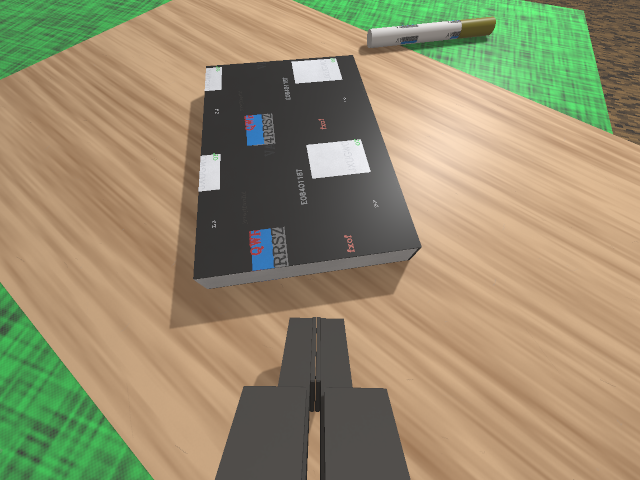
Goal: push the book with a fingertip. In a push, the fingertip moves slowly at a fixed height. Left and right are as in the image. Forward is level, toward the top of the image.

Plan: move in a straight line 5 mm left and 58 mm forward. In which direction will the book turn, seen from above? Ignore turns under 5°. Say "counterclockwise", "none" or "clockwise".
none
